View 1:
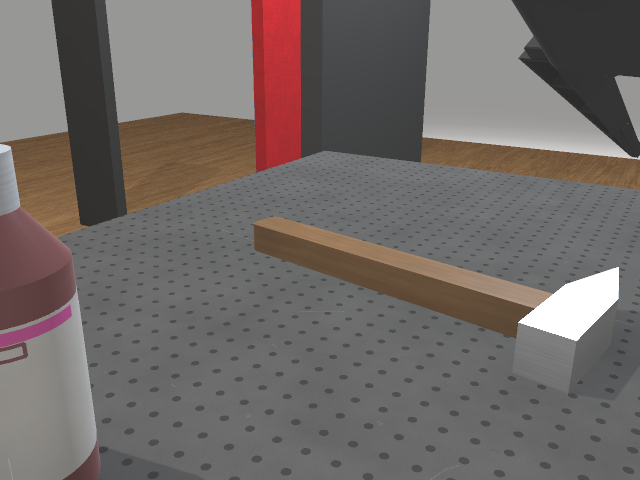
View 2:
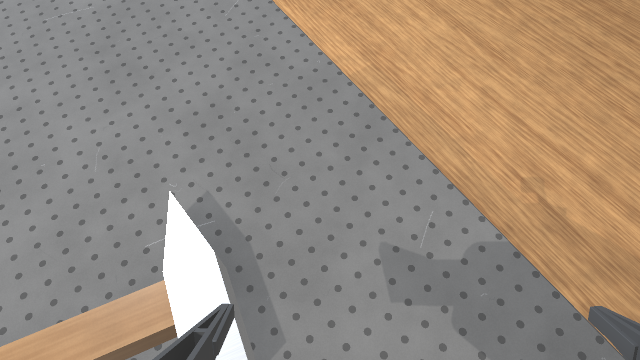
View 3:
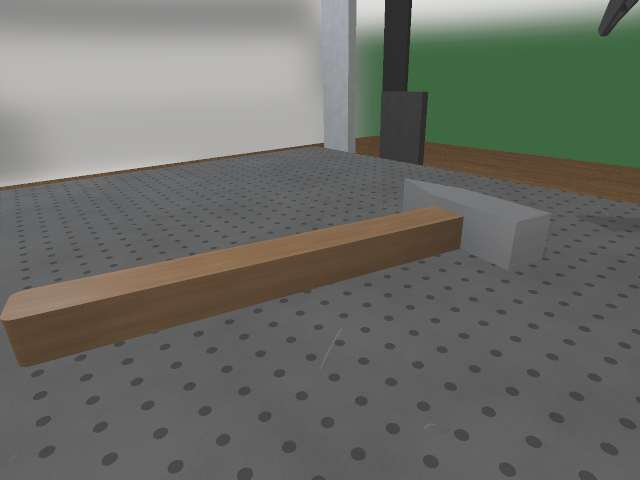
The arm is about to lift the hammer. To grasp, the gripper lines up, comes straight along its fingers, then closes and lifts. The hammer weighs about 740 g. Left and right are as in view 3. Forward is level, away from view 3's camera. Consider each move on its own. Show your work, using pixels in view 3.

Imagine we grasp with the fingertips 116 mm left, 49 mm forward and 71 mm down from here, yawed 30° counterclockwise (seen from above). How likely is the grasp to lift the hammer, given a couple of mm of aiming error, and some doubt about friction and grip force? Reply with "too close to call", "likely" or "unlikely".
Open fingertips: (383, 167) and (485, 149)
Their height above the table: 54 mm
Way in: clear.
Between the pads: nothing. They close 31 mm to the side of it.
Answer: unlikely

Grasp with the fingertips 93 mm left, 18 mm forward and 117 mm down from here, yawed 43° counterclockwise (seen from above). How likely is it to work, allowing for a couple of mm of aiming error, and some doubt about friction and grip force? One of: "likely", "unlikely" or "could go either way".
Open fingertips: (442, 256) and (509, 214)
Their height above the table: 8 mm
Way in: clear.
The fingers overlap it by 33 mm from their tips.
Width at the pads: 37 mm
Once gripped, the pads press on it head-on.
Weight: about 740 g
Center of mass: (449, 224)
The pads can hold that.
Answer: likely
